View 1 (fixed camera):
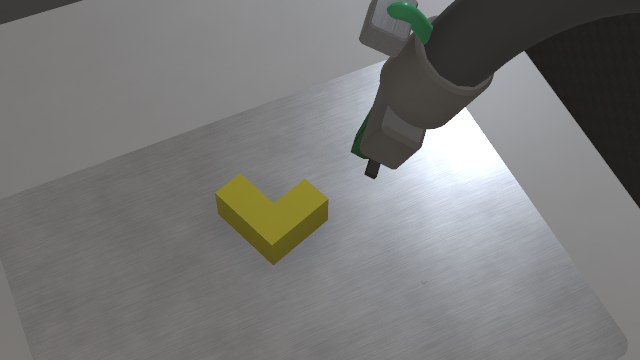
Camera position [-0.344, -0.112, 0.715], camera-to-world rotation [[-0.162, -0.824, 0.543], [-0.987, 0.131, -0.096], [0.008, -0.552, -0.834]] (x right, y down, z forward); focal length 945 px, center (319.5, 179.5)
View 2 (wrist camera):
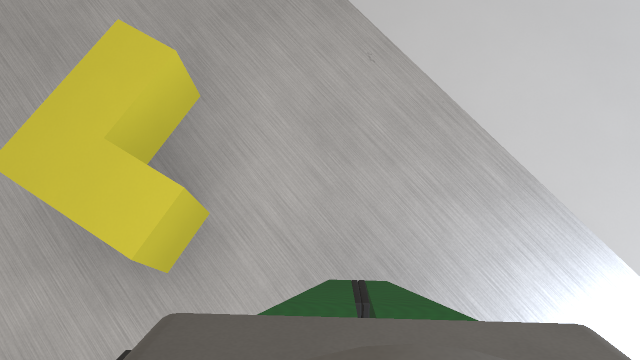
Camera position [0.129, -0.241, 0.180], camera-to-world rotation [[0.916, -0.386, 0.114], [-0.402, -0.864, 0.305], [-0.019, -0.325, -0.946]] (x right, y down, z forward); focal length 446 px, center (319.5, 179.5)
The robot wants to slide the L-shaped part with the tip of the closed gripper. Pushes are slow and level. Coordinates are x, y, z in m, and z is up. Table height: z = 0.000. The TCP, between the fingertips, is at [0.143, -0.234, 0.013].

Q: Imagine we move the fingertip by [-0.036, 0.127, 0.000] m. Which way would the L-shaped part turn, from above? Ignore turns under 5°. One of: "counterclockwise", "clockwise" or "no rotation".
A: counterclockwise
